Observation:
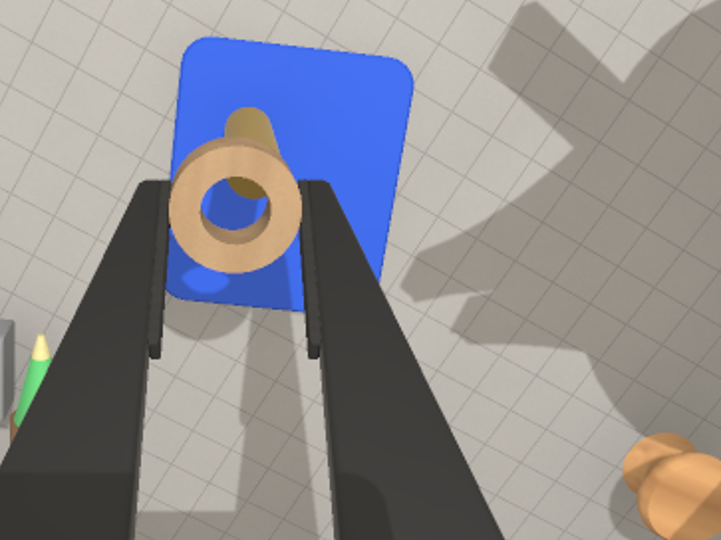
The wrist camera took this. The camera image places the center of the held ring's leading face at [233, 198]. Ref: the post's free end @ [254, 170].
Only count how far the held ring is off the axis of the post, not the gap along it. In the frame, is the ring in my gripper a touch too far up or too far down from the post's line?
down

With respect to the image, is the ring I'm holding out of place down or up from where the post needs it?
down
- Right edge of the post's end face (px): [284, 170]
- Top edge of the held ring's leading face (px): [233, 136]
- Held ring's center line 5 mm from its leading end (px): [234, 206]
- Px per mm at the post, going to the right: 5.5
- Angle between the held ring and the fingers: 30 degrees
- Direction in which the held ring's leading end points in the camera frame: [-0.05, -0.28, 0.96]

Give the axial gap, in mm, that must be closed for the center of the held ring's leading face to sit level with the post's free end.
Unclear from nearly end-on: about 0 to 10 mm. A side view would settle it.
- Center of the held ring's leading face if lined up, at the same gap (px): [255, 173]
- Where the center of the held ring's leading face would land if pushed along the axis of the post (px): [233, 194]
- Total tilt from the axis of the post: 2 degrees
